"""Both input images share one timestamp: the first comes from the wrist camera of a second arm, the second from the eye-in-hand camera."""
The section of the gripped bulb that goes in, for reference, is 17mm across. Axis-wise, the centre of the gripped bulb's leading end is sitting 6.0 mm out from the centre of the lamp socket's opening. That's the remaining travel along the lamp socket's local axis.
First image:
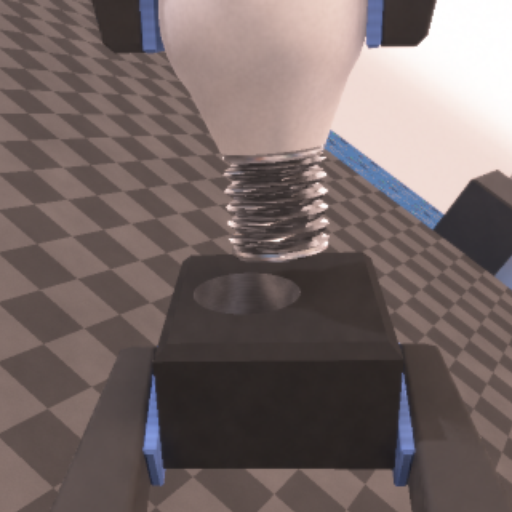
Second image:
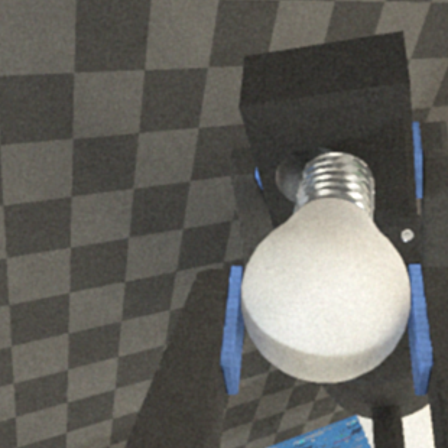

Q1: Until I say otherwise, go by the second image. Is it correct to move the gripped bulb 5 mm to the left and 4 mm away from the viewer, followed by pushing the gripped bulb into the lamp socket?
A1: No. Swing the gripped bulb's tail end 4 deg to the right and 6 deg away from the viewer, pivoting on its leading end. Then make that move, and push it straight in.
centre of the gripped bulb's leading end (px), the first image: x=279, y=251
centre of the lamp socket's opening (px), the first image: x=246, y=292
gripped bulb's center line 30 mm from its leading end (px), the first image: x=266, y=60
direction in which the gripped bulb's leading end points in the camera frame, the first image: [0.10, 0.92, 0.39]
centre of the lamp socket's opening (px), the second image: x=314, y=178
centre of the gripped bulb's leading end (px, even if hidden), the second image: x=336, y=181
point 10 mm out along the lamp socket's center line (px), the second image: x=314, y=207
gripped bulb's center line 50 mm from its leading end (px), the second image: x=319, y=352
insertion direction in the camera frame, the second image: [0.04, -0.79, 0.61]
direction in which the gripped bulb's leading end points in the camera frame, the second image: [0.12, -0.72, 0.68]
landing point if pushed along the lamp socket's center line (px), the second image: x=336, y=163
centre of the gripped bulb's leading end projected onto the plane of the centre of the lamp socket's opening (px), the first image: x=280, y=284

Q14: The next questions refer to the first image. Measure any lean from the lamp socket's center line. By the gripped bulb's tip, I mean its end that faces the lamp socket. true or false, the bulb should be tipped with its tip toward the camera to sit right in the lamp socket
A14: false
